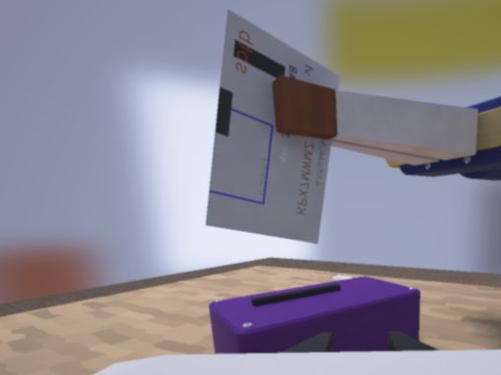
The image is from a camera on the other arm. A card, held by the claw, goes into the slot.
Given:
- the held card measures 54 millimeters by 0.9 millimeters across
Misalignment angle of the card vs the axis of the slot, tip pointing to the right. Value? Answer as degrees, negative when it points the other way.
-11

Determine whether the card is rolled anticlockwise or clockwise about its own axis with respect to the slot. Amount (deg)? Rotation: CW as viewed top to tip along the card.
0°

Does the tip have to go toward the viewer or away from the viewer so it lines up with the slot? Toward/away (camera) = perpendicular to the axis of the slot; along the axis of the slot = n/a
Away

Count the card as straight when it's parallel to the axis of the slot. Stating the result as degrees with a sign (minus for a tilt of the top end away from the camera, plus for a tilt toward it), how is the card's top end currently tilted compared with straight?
-6°

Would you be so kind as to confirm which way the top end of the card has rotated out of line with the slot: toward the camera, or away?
Away

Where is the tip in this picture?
(268,235)

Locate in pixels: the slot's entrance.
(299,291)

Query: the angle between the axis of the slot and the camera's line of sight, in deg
76°

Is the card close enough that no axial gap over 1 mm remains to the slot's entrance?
No

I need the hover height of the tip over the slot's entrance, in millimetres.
36.6 mm

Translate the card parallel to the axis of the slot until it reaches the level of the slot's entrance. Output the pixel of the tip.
(273,309)

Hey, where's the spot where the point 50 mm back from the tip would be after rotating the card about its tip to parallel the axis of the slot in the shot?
(258,121)

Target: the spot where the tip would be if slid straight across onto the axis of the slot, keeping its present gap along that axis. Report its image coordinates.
(296,231)
